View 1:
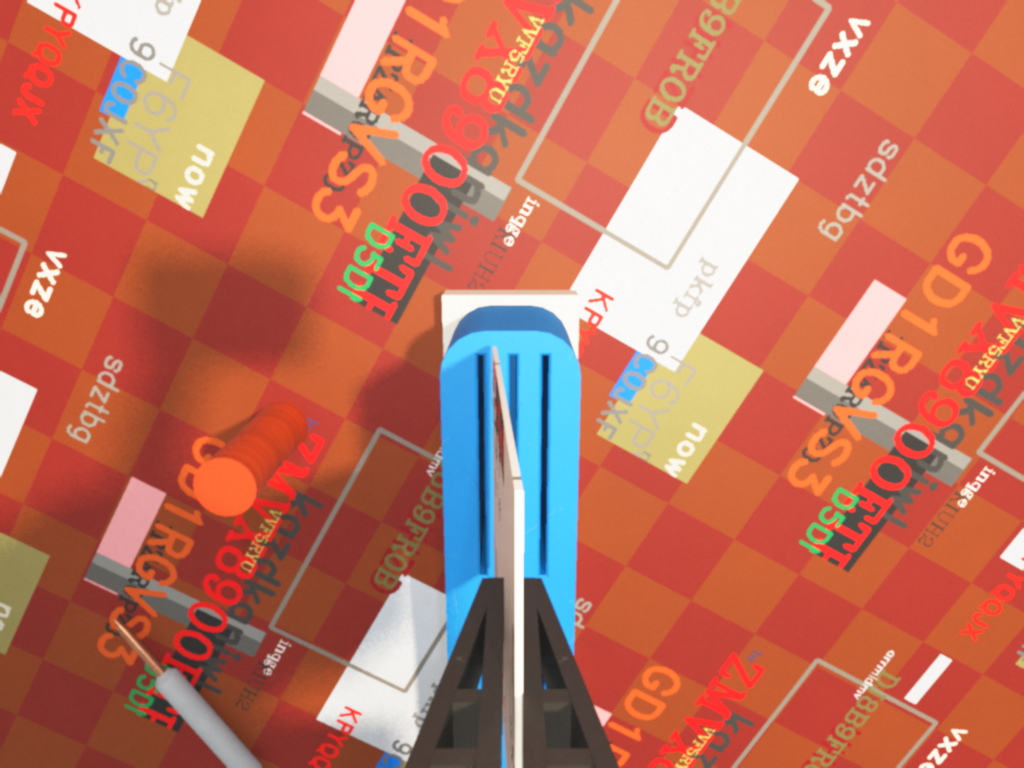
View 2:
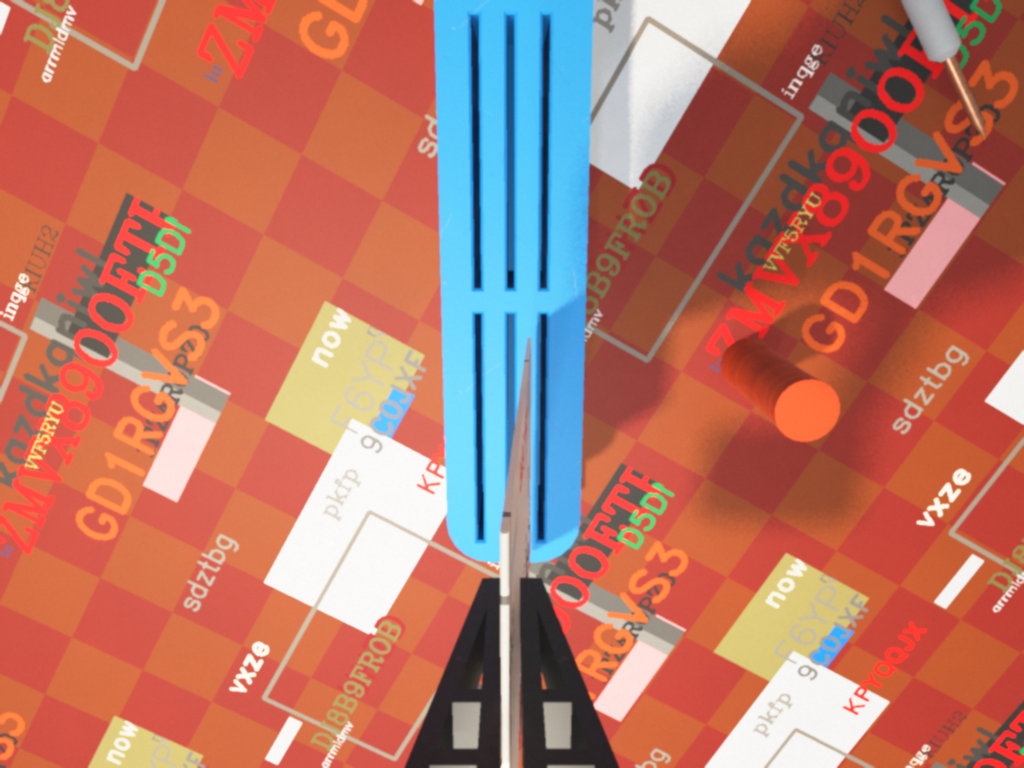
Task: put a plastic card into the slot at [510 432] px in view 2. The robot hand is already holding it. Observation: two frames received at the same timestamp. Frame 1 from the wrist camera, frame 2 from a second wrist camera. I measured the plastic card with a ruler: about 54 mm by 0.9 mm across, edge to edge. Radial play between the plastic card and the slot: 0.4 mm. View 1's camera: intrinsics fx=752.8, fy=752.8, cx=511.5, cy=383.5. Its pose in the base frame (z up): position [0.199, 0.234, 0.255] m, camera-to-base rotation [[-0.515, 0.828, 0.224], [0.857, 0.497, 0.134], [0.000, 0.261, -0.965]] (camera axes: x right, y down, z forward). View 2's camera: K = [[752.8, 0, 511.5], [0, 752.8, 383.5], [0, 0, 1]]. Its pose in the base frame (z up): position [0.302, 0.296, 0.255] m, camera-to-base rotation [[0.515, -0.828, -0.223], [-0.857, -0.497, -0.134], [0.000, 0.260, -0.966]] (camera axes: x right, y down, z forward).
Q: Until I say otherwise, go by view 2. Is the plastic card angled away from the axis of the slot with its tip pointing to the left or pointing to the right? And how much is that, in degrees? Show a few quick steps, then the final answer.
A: Tip at (528, 454)
50 mm back along its center line: (519, 575)
If it were straight, that would be at (535, 565)
The difference has a component of 17.0 px to the left
At about 6.27 px/mm, that's 17.0 / 6.27 = 2.7 mm
Its back end leans asin(2.7 / 50) = 3° that way, so its tip points to the right
So: 3° right
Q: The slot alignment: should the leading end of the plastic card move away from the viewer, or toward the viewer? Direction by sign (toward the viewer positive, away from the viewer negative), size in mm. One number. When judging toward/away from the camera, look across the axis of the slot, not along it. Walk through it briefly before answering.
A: View 2: tip at (528, 454), slot at (510, 432)
View 1: tip at (495, 465), slot at (513, 470)
Let g be the gap along the axis, d the offset away from view 2's camera, and s the offset to the right in view 2
s ≈ 3.9 mm
In view 2 it looks 5.0 mm out along the axis: 0.32 g + 0.95 d - 0.03 s = 5.0
In view 1 it looks -1.2 mm out along the axis: 0.37 g - 0.93 d + 0.02 s = -1.2
Solving: g = 5.5 mm, d = 3.5 mm
So: 3.5
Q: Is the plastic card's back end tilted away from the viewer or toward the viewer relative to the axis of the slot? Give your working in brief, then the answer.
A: Tip at (528, 454)
50 mm back along its center line: (519, 575)
If it were straight, that would be at (535, 565)
The difference has a component of 9.8 px away from the viewer
At about 5.65 px/mm, that's 9.8 / 5.65 = 1.7 mm
Its back end leans asin(1.7 / 50) = 2° that way, so its tip points toward the viewer
So: away
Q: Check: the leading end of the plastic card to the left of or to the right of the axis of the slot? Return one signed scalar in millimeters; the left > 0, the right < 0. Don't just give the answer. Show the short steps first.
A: Tip at (528, 454), slot at (510, 432)
Gap along the axis ≈ 5.5 mm
Pushed straight in, it lands at (528, 446)
Its miss has a component of 17.2 px to the right
Scale that way ≈ 4.36 px/mm
Offset = 17.2 / 4.36 = 3.9 mm
So: -3.9
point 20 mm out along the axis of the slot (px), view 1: (513, 506)
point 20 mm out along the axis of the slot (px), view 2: (510, 464)
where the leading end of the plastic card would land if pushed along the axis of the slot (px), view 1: (495, 456)
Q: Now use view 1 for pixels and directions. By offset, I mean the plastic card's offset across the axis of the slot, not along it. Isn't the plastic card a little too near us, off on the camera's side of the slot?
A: Yes
